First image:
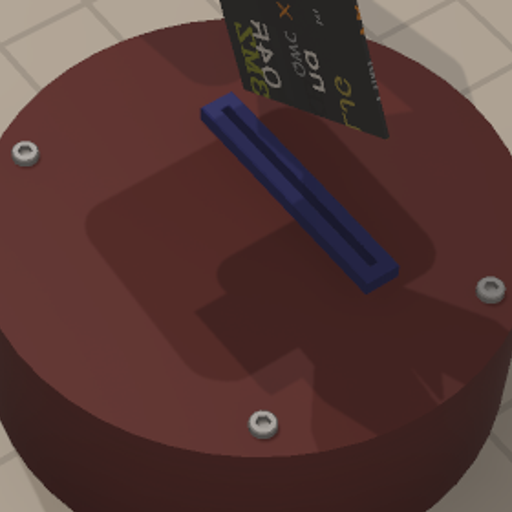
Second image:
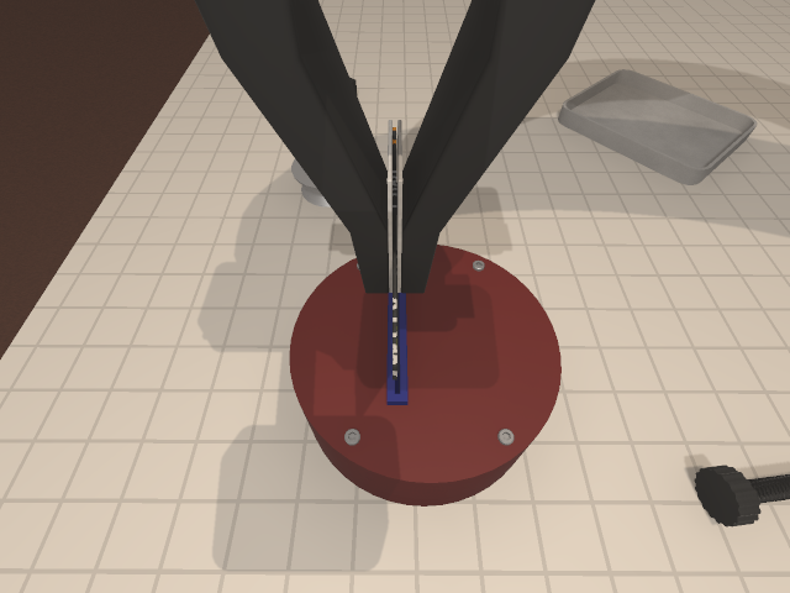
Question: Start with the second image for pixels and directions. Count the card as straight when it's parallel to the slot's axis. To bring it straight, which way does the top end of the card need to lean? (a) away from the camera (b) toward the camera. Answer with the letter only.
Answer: a

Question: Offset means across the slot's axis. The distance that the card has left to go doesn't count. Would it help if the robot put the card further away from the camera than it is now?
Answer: No

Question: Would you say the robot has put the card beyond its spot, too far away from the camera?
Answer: Yes

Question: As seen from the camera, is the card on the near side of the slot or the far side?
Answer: far
